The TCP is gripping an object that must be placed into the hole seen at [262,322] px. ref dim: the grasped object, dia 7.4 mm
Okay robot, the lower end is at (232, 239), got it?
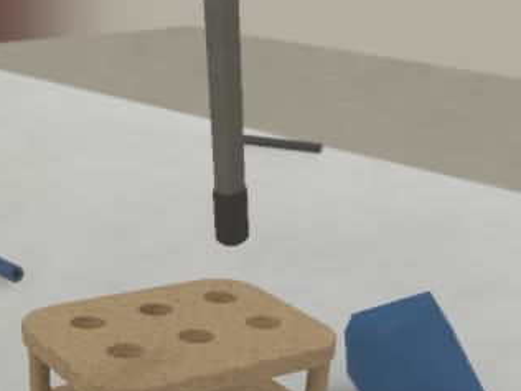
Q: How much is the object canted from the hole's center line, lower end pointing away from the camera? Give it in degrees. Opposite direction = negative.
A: 15

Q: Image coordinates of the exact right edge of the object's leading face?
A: (244, 239)

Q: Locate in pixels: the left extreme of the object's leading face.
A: (220, 240)

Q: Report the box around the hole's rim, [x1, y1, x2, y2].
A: [245, 315, 280, 328]

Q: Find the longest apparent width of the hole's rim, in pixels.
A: 35 px

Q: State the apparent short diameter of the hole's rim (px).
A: 13 px

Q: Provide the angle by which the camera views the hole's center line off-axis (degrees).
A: 69°

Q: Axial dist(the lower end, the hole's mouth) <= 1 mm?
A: no

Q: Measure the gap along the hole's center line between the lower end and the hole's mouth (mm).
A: 19.1 mm

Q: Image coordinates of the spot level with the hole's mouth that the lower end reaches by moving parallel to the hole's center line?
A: (226, 321)
